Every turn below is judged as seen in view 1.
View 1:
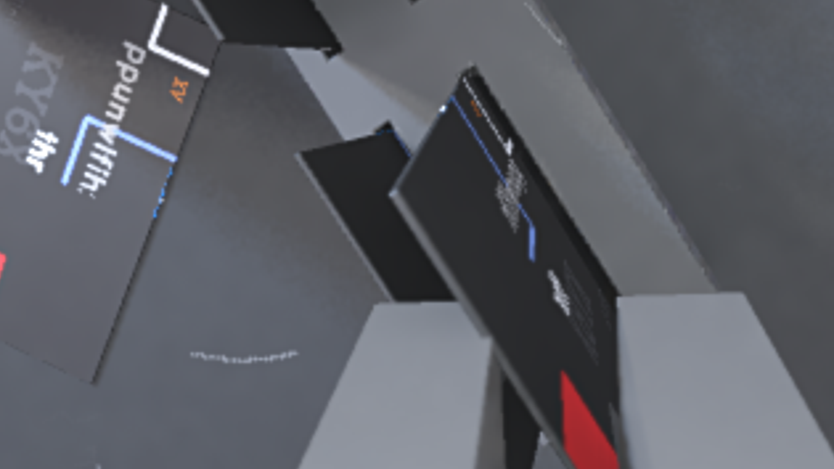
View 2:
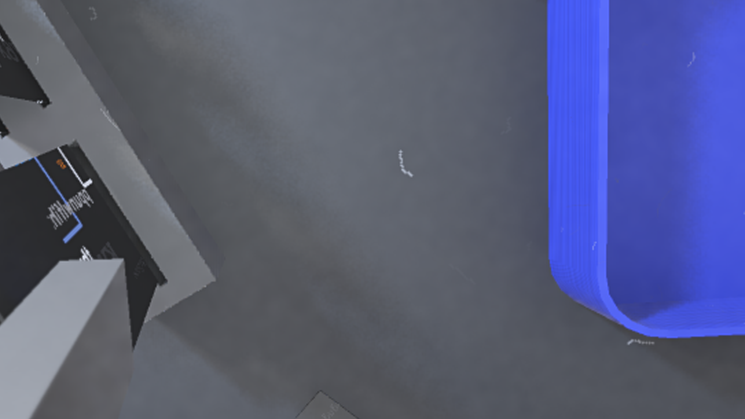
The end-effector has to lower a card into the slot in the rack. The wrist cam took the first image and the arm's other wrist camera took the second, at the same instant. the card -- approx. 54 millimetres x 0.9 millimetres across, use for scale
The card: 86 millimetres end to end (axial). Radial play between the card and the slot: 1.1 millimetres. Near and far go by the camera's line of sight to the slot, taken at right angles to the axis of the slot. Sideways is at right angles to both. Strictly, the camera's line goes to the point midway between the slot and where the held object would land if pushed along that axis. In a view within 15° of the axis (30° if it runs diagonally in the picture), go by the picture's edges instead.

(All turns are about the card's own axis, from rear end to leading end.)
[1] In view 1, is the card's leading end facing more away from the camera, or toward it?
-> Away
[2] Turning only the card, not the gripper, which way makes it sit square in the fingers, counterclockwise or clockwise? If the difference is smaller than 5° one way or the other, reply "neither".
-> Clockwise
